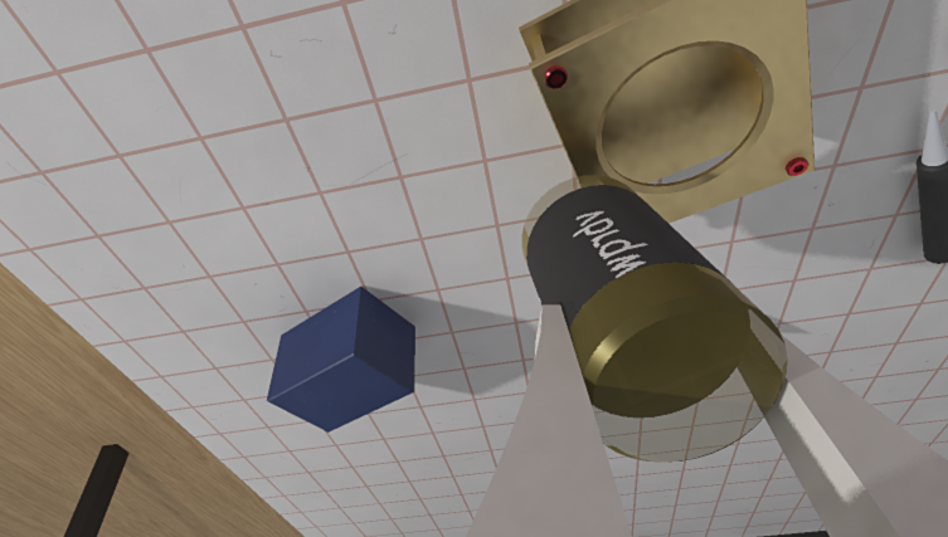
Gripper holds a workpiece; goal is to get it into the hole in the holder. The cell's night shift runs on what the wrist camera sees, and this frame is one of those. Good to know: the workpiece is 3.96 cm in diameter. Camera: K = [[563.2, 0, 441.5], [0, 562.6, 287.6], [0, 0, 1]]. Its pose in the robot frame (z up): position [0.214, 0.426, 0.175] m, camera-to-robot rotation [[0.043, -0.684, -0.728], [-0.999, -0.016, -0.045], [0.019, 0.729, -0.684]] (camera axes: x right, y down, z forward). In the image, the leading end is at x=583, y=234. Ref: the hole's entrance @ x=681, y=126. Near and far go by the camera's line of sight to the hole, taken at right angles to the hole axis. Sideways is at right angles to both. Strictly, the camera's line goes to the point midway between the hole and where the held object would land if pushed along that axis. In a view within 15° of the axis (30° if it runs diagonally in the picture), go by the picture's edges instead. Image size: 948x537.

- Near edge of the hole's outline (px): x=661, y=60
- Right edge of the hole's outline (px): x=765, y=88
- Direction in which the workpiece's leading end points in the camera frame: [-0.02, -0.46, 0.89]
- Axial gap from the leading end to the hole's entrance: 14.8 mm
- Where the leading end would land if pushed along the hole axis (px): x=574, y=205
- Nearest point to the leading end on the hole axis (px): x=698, y=154

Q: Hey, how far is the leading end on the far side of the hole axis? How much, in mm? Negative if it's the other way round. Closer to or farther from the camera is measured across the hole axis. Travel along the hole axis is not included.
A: 11.7

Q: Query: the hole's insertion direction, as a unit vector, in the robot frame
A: [0.00, 0.00, -1.00]

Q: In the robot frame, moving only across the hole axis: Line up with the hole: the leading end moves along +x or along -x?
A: +x

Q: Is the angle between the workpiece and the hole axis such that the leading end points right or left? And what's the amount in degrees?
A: Left, 10°

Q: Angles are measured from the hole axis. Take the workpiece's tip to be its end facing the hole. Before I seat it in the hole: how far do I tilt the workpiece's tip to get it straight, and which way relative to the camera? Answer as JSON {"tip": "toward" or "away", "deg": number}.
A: {"tip": "toward", "deg": 17}

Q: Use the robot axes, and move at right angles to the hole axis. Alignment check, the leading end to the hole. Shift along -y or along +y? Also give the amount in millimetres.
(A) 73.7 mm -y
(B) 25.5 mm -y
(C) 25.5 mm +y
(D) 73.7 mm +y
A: B

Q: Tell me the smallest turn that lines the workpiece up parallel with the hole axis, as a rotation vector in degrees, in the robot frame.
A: [1, -19, 0]

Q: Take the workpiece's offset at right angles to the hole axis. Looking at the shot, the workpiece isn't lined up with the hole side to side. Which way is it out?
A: Left
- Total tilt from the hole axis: 19°
